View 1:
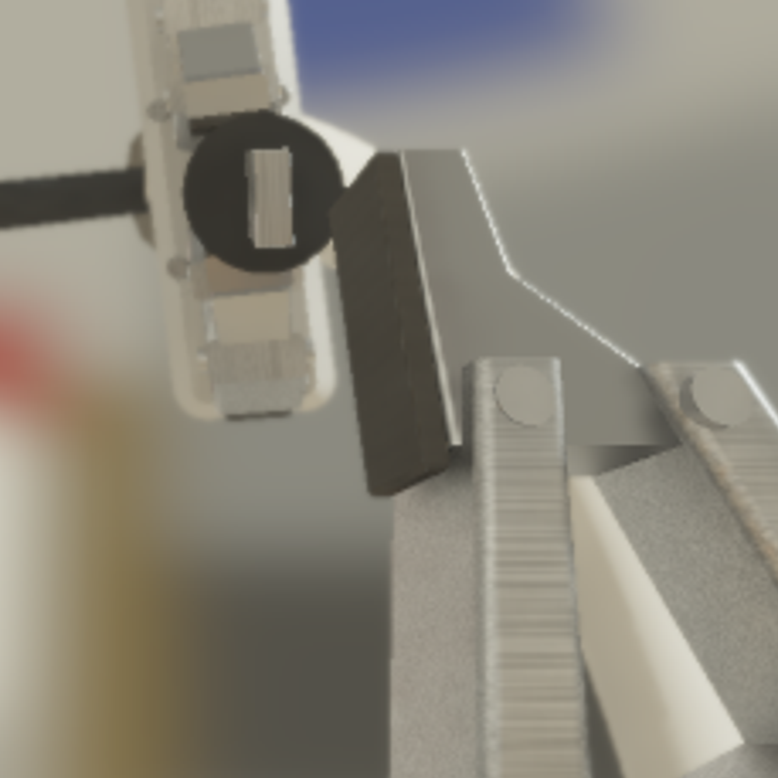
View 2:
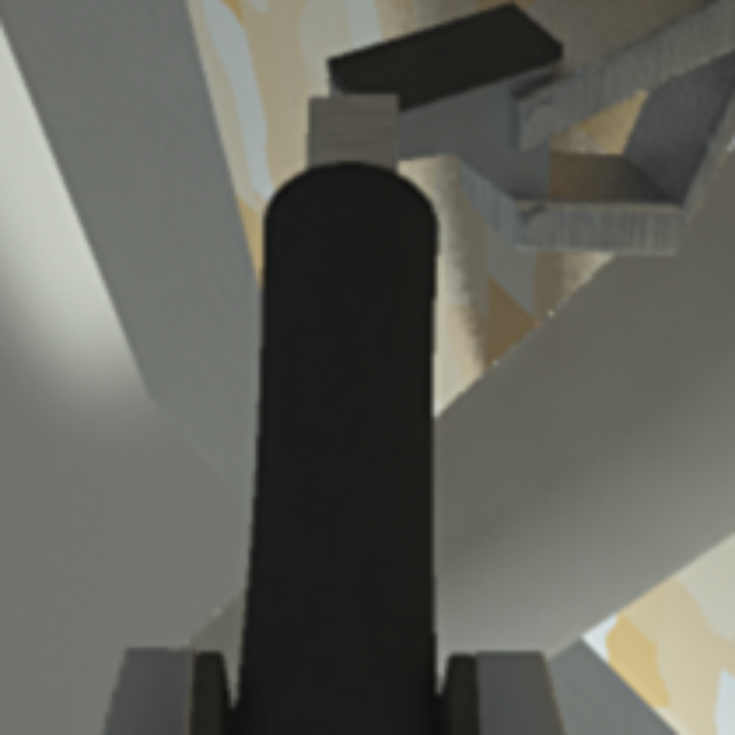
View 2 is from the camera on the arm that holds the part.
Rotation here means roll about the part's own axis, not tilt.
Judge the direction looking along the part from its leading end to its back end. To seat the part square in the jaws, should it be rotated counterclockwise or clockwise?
Counterclockwise
